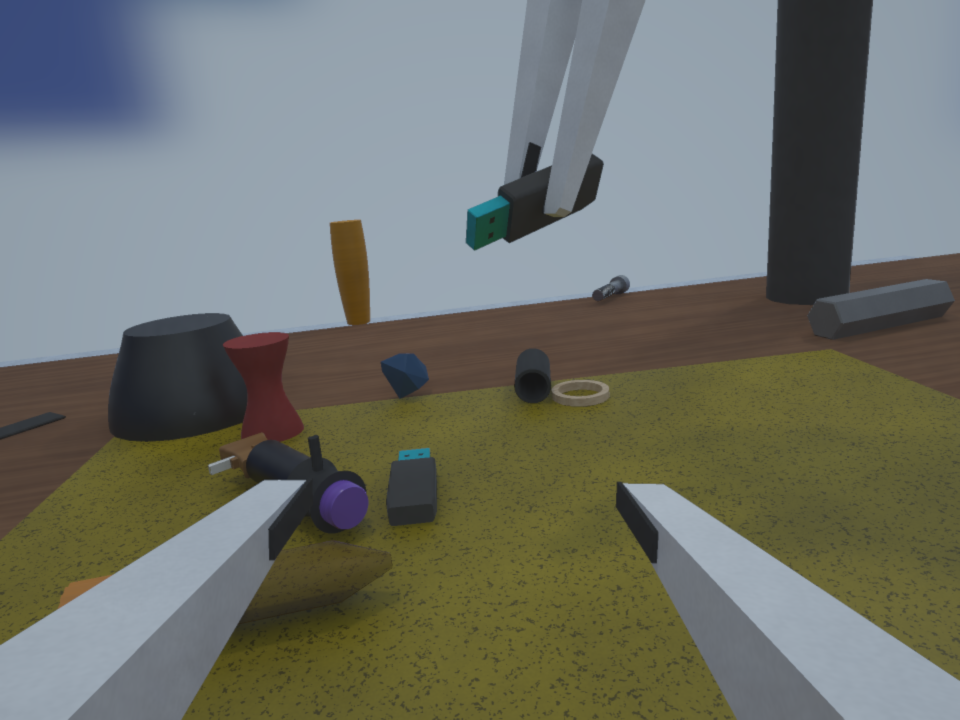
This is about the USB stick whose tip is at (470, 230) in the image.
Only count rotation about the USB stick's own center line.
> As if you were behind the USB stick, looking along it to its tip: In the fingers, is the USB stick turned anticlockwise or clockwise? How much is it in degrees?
Anticlockwise, 32 degrees
